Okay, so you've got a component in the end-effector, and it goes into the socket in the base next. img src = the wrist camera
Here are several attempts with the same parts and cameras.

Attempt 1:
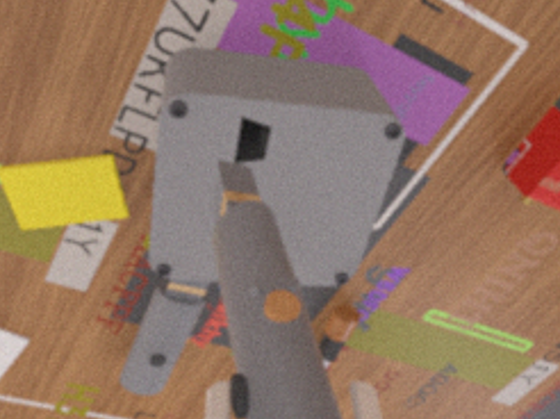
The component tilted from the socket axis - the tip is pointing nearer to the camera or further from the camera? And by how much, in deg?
7° nearer
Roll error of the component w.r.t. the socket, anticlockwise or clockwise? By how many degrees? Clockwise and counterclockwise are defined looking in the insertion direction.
2° anticlockwise
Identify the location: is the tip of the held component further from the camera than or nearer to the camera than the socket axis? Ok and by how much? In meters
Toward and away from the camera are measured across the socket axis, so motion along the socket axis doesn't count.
0.0017 m nearer
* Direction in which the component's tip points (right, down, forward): [-0.22, -0.63, 0.74]

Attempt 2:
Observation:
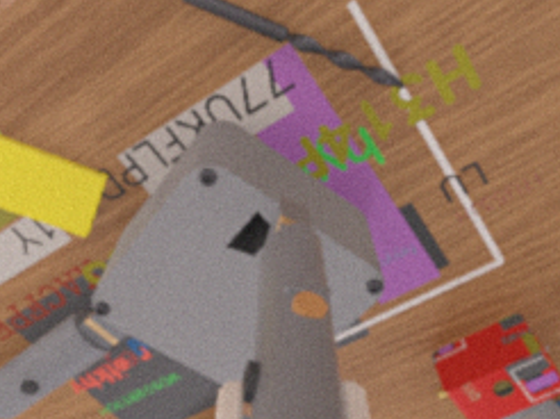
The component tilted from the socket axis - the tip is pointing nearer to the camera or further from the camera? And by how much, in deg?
0°
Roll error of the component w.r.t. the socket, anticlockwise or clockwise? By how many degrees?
23° anticlockwise
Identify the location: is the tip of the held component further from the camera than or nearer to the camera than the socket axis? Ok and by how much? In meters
0.0127 m nearer
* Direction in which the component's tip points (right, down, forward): [0.02, -0.45, 0.90]

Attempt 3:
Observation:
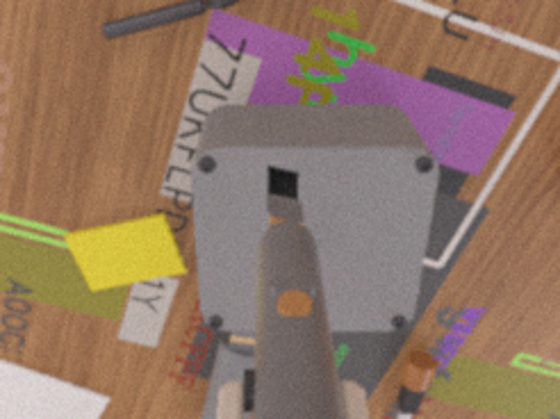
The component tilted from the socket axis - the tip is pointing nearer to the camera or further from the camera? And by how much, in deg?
0°
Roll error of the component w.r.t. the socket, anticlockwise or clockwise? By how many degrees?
0°
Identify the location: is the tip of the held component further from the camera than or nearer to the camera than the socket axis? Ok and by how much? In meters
0.0000 m
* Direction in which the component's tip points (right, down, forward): [0.00, -0.46, 0.89]

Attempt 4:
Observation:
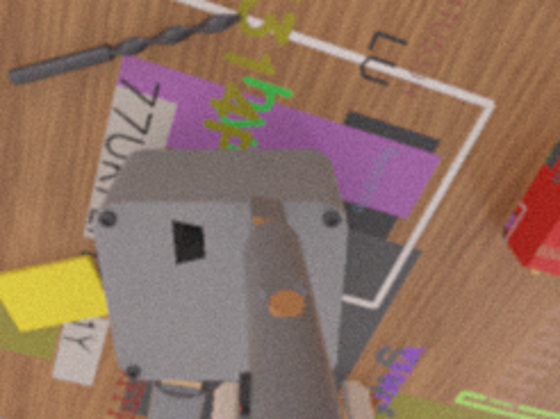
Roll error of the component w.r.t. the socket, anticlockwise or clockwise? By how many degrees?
0°
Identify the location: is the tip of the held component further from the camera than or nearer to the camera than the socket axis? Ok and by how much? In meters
0.0156 m nearer
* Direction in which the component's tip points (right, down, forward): [-0.08, -0.46, 0.88]

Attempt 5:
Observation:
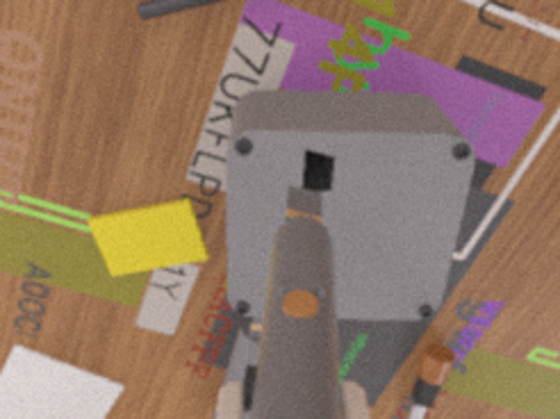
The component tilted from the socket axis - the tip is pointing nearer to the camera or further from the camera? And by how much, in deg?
2° nearer
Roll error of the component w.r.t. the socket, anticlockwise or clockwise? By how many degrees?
1° anticlockwise
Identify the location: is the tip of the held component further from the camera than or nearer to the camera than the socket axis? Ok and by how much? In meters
0.0006 m further
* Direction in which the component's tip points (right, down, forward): [0.09, -0.50, 0.86]

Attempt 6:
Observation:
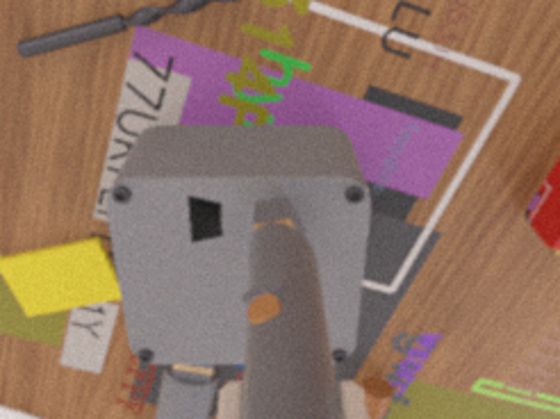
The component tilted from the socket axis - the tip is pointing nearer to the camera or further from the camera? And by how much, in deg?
0°
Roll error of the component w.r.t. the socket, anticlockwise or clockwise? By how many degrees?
26° anticlockwise
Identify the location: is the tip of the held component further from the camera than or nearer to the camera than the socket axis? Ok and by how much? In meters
0.0047 m nearer
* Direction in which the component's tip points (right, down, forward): [0.00, -0.46, 0.89]

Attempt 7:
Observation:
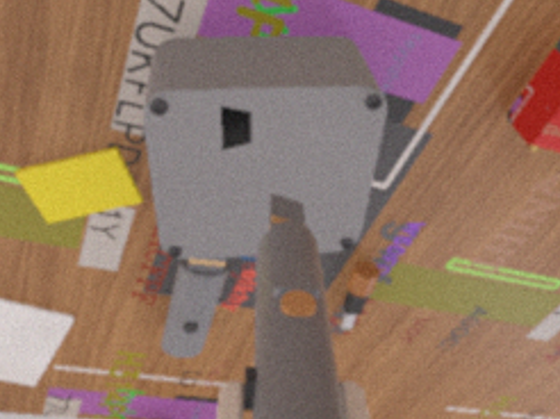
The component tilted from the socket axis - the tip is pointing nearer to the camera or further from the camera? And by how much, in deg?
12° further
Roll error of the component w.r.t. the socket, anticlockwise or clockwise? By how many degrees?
2° clockwise
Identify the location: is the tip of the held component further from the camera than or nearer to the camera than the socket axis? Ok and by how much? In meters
0.0126 m further
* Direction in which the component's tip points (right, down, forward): [0.00, -0.46, 0.89]

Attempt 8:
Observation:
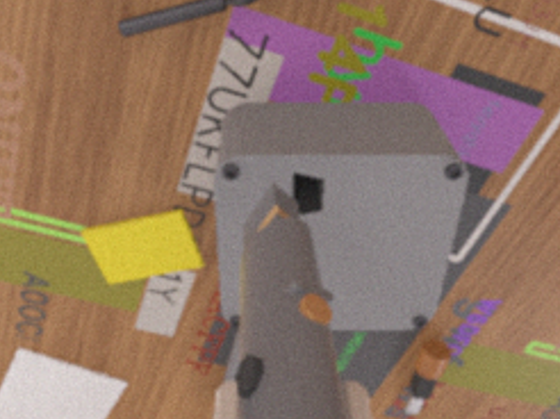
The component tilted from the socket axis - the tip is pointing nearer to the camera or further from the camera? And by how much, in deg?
1° further
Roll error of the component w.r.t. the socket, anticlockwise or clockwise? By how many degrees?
30° clockwise
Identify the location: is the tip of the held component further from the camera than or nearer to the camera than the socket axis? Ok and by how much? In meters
0.0049 m nearer
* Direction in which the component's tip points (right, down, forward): [-0.04, -0.51, 0.86]
